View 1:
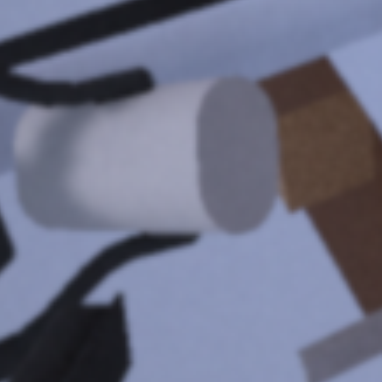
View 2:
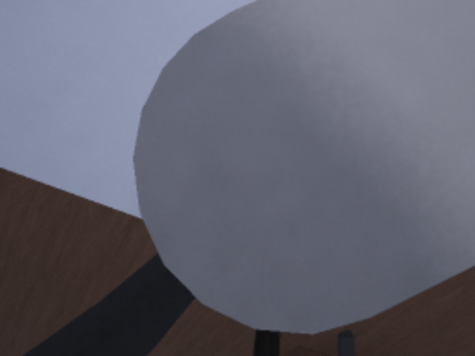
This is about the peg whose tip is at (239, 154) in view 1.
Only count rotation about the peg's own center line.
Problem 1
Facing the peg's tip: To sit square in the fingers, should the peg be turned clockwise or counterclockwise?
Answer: counterclockwise

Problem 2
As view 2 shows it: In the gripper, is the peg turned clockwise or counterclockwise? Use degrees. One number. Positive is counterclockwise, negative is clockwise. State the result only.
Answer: +24

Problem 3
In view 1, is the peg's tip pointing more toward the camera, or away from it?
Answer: toward
